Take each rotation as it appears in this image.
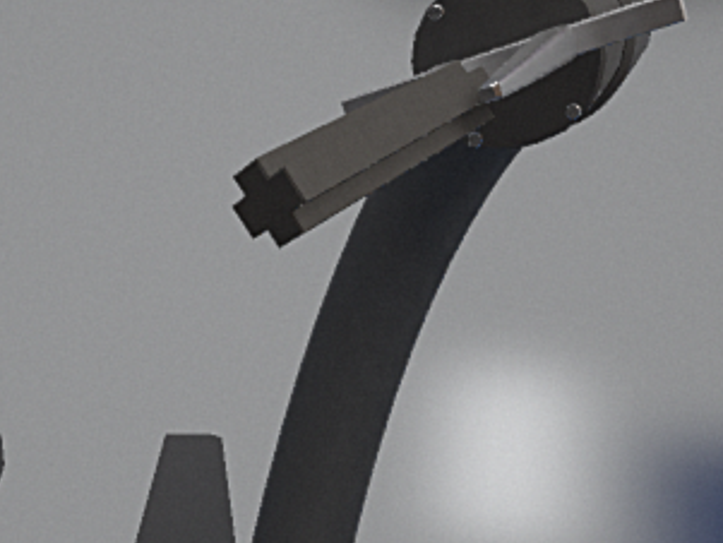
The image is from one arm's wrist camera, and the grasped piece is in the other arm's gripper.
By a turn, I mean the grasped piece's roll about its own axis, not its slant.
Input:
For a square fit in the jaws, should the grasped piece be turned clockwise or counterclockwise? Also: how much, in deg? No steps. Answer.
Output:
17° clockwise
